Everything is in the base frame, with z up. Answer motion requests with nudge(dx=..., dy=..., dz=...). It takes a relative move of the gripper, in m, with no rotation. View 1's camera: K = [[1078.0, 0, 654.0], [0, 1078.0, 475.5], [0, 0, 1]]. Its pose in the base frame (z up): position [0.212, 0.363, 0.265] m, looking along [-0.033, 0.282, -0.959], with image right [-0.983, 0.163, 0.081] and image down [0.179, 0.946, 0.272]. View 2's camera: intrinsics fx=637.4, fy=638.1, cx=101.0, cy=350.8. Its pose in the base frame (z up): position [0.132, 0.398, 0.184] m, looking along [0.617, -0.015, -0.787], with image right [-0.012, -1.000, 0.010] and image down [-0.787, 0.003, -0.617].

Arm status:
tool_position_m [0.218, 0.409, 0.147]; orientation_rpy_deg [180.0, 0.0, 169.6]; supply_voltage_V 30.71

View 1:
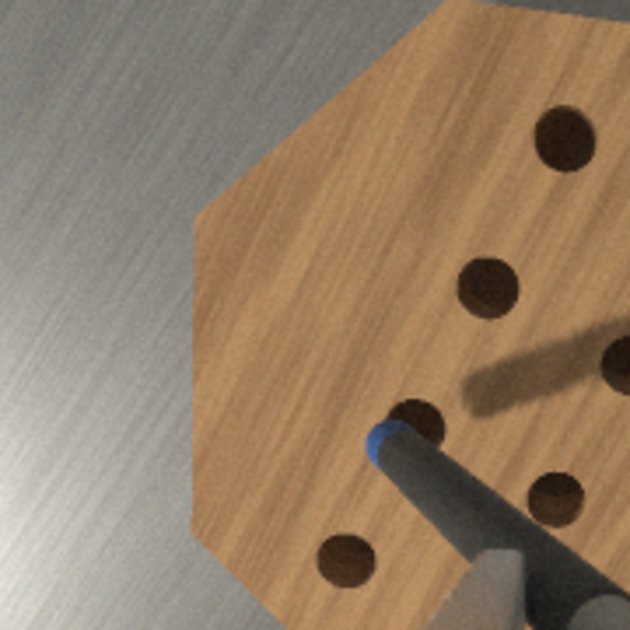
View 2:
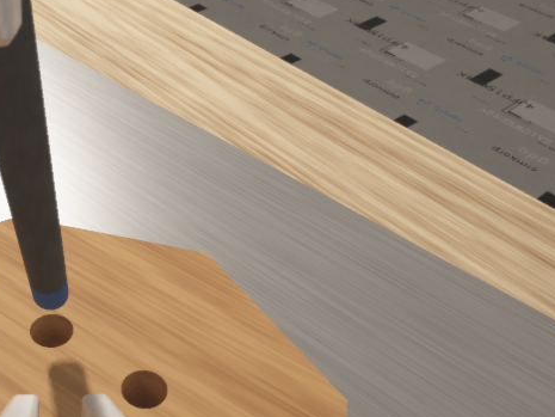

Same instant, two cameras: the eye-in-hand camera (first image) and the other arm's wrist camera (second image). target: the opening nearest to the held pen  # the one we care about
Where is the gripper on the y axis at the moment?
0.409 m
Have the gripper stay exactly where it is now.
nudge(dx=0.000, dy=0.000, dz=0.000)
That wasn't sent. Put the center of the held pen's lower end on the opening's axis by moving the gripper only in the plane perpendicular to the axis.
nudge(dx=-0.003, dy=0.000, dz=0.000)
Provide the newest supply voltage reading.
30.71 V
